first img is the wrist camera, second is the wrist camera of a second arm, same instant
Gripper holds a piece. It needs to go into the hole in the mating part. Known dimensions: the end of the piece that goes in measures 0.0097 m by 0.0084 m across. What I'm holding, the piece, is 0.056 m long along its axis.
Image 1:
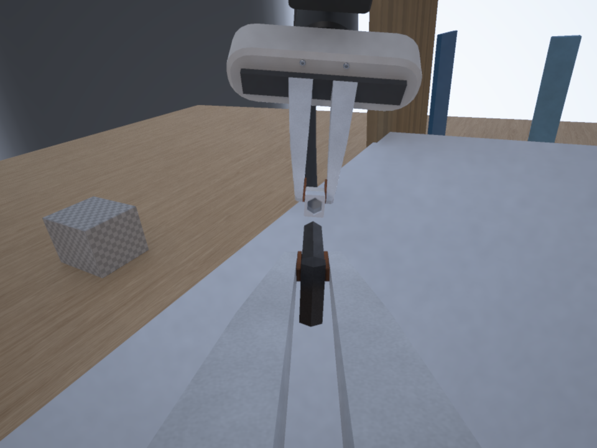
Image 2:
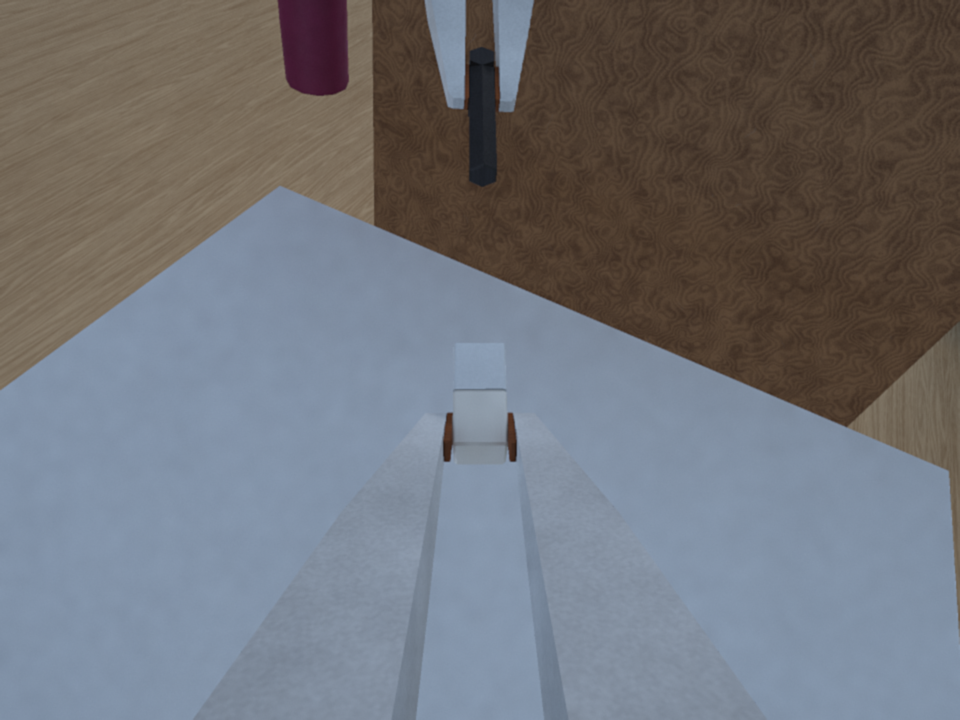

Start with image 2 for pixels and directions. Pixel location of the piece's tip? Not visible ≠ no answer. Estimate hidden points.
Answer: [482, 176]
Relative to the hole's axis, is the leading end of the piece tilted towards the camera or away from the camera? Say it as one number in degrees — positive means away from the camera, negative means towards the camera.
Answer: 0
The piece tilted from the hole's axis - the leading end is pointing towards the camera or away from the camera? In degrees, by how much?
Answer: 0°
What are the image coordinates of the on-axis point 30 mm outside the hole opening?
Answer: [478, 263]
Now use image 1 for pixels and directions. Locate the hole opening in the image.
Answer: [314, 206]
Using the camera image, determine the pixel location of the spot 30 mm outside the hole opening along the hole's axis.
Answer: [314, 219]
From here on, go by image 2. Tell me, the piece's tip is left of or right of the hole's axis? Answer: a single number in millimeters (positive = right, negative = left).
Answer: 1.6
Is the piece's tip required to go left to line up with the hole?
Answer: Yes
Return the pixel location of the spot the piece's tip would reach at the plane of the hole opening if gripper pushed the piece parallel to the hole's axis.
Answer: [485, 351]
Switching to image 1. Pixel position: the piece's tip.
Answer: [312, 230]
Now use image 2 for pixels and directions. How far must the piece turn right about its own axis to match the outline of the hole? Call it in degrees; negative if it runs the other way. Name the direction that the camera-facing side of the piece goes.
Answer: -2
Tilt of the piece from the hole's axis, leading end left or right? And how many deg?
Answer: 0°
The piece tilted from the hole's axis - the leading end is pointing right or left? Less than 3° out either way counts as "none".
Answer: none
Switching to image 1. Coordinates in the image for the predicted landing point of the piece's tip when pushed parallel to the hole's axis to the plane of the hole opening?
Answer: [312, 201]
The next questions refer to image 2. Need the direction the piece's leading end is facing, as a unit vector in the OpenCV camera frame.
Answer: [0.01, 0.88, -0.48]
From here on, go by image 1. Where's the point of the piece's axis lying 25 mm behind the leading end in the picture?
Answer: [312, 248]
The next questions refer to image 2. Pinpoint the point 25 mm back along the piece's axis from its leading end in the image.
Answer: [482, 120]
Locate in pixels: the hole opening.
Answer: [479, 357]
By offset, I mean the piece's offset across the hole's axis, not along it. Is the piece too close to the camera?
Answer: Yes.
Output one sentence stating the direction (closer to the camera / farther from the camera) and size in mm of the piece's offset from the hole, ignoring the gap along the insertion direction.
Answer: The piece is 3.0 mm closer to the camera.
